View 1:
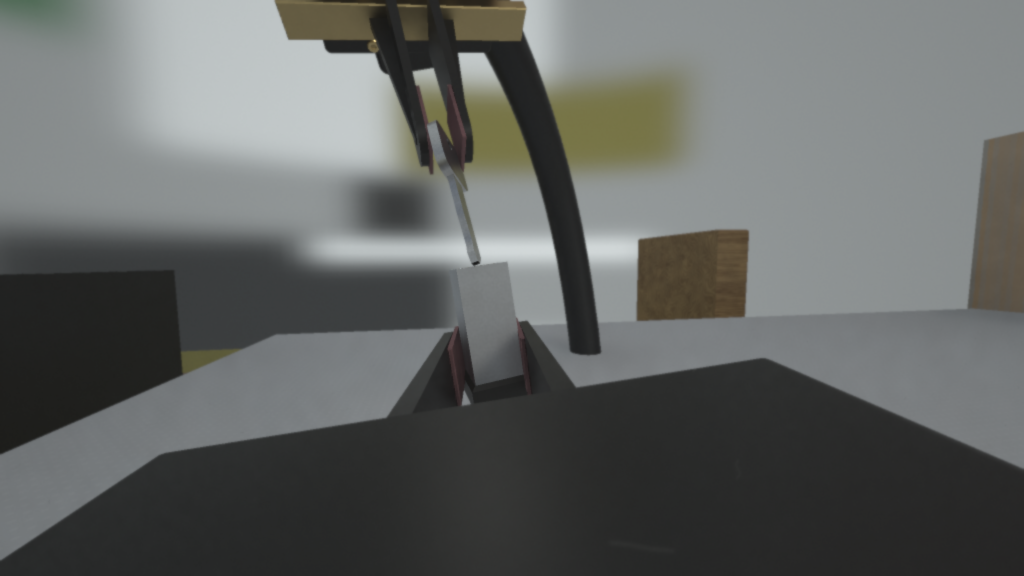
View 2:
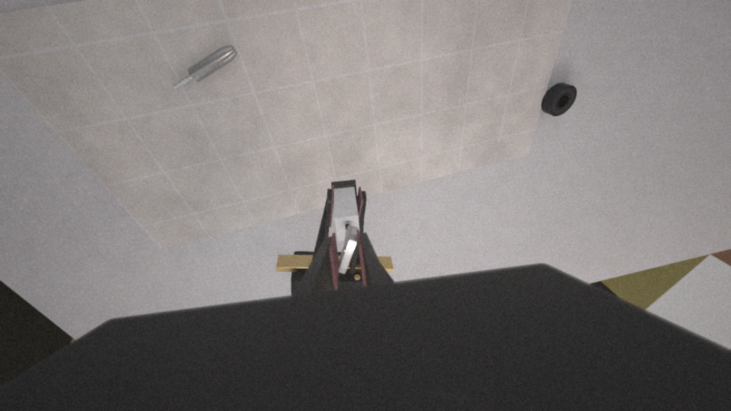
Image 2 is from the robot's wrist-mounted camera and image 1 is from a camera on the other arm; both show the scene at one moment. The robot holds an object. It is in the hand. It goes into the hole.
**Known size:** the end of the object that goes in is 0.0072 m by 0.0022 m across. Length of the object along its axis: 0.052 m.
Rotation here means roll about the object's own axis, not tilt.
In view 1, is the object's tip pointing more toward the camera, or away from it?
toward
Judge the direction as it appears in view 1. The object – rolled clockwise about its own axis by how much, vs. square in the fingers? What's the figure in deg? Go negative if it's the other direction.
-26
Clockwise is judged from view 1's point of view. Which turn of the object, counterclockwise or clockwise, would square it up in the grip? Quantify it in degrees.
clockwise, 26 degrees
